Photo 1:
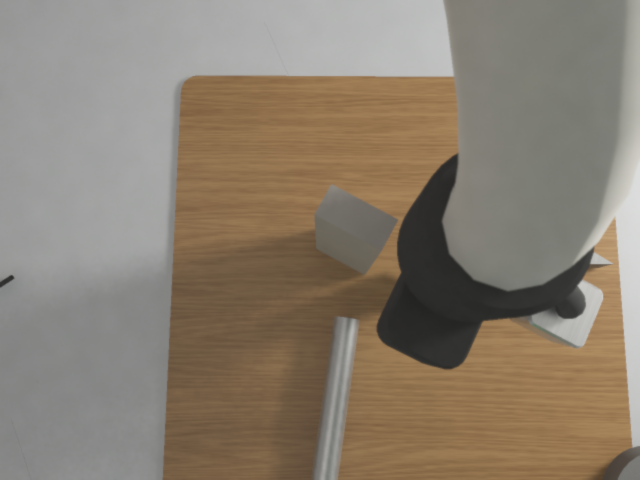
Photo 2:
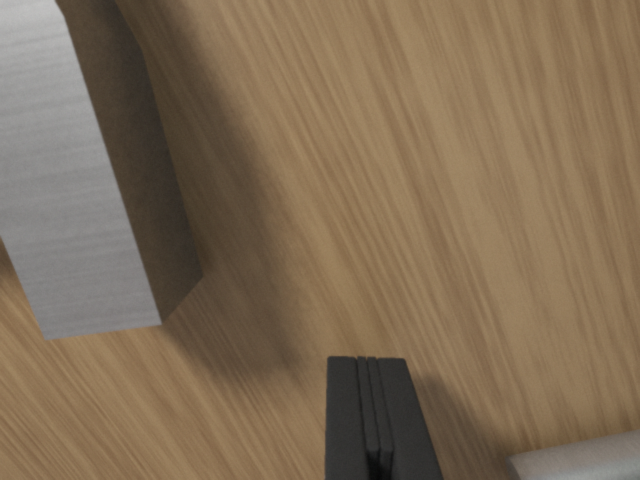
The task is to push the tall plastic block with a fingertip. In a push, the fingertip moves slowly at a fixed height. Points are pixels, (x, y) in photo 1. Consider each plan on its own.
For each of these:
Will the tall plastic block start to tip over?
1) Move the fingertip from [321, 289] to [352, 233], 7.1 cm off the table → Yes
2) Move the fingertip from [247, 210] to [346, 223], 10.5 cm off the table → Yes
